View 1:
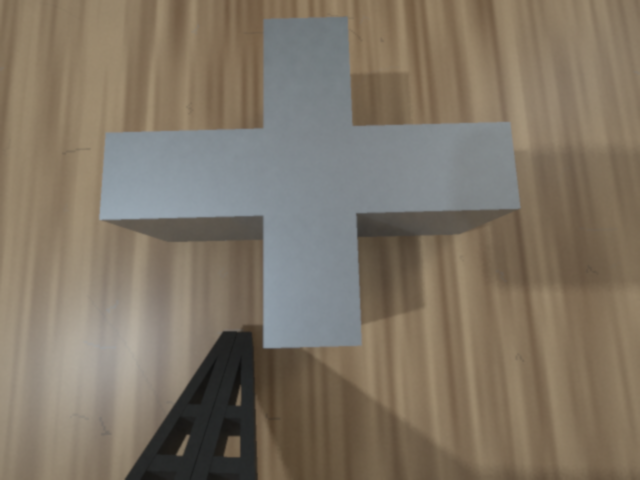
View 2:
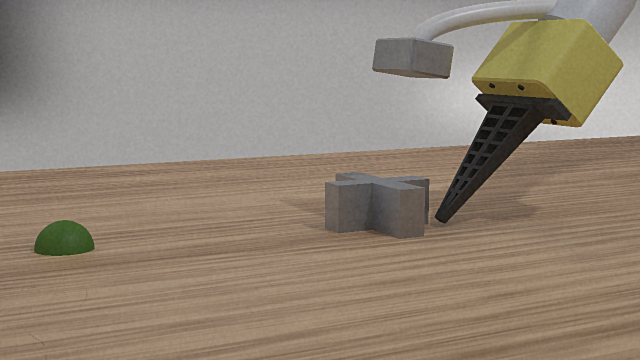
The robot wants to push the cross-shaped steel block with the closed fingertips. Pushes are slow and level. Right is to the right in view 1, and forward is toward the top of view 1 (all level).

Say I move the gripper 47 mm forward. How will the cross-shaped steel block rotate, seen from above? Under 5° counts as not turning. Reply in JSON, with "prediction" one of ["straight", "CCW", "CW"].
{"prediction": "CW"}
